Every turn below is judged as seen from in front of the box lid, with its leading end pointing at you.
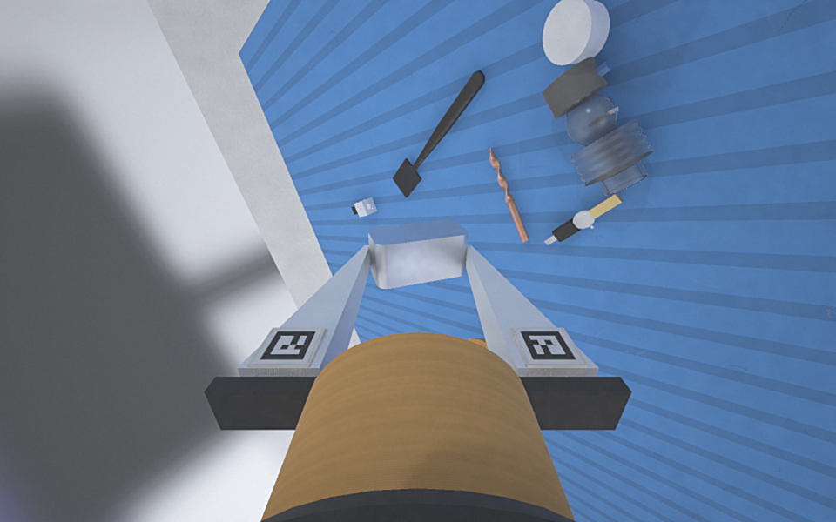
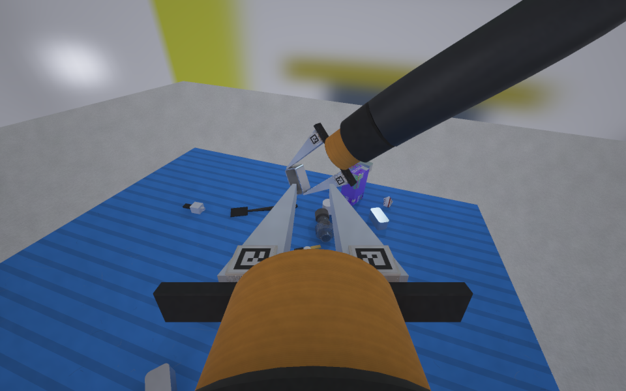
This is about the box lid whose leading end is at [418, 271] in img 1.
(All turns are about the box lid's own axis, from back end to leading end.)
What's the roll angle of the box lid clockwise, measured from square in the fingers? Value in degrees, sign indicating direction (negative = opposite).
19
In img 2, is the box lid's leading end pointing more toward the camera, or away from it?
Toward
